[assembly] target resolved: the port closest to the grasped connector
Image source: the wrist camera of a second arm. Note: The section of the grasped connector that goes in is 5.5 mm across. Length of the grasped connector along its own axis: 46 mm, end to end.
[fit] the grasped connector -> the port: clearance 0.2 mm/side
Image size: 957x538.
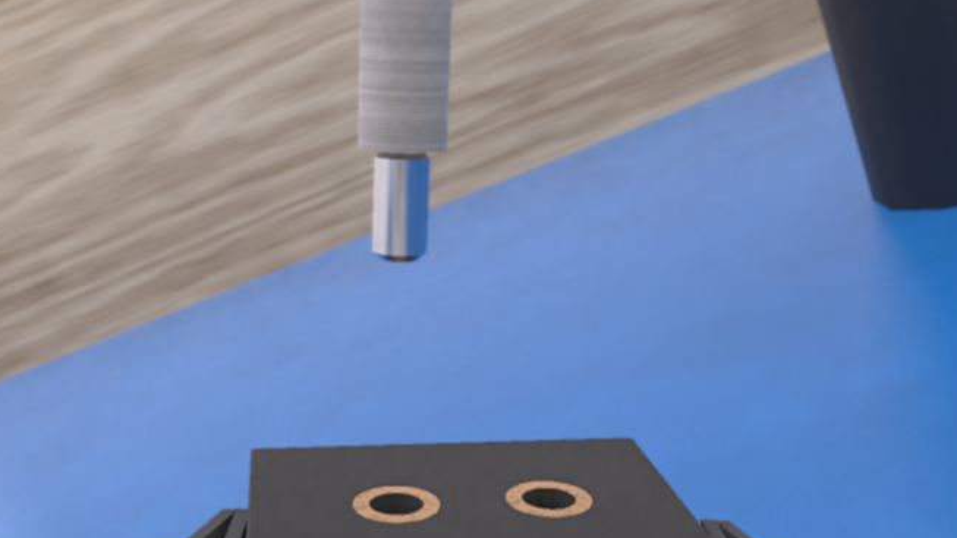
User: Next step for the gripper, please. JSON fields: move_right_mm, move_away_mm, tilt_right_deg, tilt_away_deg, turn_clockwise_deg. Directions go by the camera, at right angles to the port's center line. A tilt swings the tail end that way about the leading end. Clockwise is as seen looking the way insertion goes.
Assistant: {"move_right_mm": -0.1, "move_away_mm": 0.2, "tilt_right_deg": -1, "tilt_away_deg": -1, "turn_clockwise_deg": 0}
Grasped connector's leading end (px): (399, 258)
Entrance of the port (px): (396, 504)
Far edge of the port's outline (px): (396, 492)
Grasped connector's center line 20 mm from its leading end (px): (405, 53)
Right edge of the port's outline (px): (424, 504)
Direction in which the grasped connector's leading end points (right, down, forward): [-0.03, 0.96, 0.29]
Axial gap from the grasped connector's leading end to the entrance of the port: 27.0 mm
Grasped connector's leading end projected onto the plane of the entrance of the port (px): (397, 504)
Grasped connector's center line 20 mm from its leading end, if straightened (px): (401, 53)
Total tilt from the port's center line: 1.2 degrees
